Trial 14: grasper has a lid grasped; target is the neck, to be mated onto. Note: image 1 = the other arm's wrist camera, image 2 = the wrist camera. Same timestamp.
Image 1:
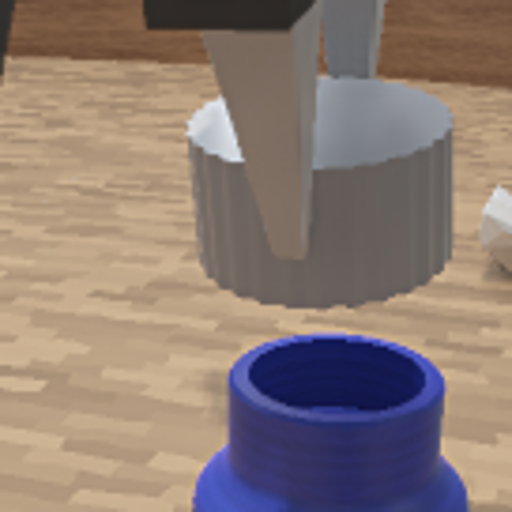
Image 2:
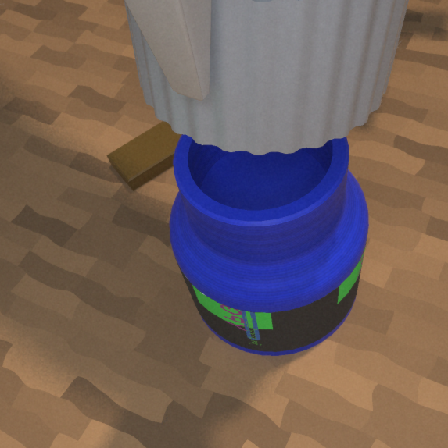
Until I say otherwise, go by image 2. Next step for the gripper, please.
Tilt the lid's top 6° left and 6° to the near side, pivoting on its bottom. Shift the lid 2.6 mm left and 2.7 mm to the far side. Then push it straight on.
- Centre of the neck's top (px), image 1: [337, 374]
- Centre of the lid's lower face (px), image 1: [325, 248]
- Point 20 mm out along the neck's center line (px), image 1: [341, 280]
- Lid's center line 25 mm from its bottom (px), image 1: [320, 127]
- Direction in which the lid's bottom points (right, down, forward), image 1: [0.06, 0.84, 0.54]
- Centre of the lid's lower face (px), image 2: [262, 71]
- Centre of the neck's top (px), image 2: [259, 151]
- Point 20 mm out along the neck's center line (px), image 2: [251, 86]
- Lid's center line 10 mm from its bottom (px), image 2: [264, 22]
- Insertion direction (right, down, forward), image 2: [0.12, 0.47, 0.87]
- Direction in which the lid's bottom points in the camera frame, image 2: [0.02, 0.57, 0.82]
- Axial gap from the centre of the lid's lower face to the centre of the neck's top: 25.9 mm
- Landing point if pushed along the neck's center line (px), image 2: [270, 158]
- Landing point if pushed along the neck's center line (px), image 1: [321, 370]
